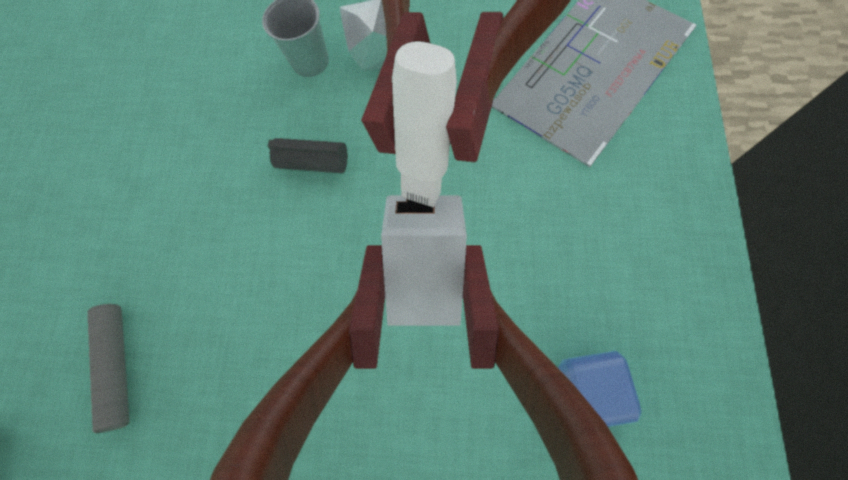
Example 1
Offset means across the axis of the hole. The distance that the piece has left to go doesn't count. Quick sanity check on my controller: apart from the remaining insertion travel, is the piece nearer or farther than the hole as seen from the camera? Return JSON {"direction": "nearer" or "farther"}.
{"direction": "farther"}
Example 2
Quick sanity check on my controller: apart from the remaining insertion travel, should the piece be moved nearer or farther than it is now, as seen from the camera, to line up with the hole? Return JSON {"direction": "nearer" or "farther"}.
{"direction": "nearer"}
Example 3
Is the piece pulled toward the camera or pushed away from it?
pushed
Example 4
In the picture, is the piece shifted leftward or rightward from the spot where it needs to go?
It's shifted rightward.
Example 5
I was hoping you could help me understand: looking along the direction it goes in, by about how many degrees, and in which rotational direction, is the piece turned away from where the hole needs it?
20° clockwise
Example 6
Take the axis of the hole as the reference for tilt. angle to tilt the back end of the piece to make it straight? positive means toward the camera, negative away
-22°
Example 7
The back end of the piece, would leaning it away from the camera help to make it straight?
Yes
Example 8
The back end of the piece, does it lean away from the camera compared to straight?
No
